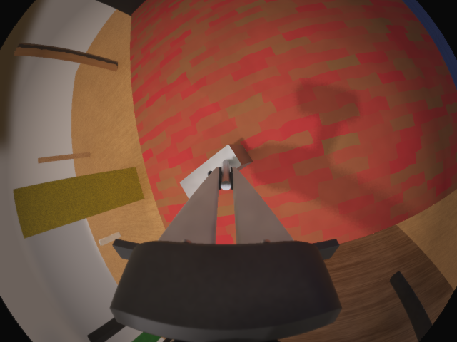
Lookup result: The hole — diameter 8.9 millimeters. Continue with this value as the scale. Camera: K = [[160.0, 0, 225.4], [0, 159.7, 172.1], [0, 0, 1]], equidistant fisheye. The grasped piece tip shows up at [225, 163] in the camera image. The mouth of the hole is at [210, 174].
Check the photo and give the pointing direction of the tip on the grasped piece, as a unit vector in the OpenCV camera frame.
[0.00, -0.30, 0.95]
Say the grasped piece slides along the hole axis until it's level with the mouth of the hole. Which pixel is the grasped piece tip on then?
[226, 163]
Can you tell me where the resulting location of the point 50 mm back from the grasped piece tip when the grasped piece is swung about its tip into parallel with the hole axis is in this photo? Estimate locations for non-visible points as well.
[205, 167]
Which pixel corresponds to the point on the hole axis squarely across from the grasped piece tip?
[209, 174]
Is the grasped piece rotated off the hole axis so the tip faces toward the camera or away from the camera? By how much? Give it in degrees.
Away, 21 degrees
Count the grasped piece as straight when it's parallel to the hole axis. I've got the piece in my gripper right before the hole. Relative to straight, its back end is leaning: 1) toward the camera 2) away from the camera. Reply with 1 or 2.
1
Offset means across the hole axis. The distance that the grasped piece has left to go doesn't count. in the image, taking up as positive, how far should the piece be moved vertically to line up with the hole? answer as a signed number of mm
-9.1 mm
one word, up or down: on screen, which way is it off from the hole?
up
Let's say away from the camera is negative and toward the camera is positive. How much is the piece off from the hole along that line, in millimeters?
+27.1 mm
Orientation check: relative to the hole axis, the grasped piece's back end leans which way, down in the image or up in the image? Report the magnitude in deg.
Down, 15 degrees
